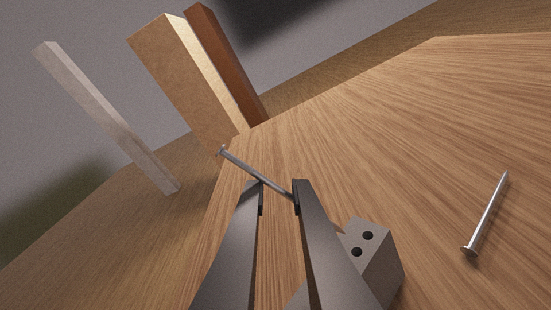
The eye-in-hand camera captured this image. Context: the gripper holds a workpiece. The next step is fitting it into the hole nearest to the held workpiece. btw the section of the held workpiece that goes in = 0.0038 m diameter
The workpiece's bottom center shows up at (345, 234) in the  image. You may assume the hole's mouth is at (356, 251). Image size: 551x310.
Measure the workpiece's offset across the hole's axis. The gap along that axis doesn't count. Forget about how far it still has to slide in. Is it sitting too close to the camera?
No
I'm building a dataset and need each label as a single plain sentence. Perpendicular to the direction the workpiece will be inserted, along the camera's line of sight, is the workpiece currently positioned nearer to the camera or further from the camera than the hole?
It is positioned further from the camera.
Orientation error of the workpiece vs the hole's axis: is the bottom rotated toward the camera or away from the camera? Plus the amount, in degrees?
toward, 17°
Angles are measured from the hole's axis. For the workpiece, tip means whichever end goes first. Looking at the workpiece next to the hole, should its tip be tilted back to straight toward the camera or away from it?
Its tip should be tilted back away from the camera.
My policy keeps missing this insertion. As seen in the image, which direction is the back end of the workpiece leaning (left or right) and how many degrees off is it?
Left, 29 degrees
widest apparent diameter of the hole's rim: 11 px
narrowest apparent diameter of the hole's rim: 10 px
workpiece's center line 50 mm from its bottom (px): (268, 182)
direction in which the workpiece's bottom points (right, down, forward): [0.83, 0.56, 0.05]
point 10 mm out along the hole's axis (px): (351, 240)
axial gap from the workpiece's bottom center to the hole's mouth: 15 mm
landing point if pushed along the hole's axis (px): (353, 250)
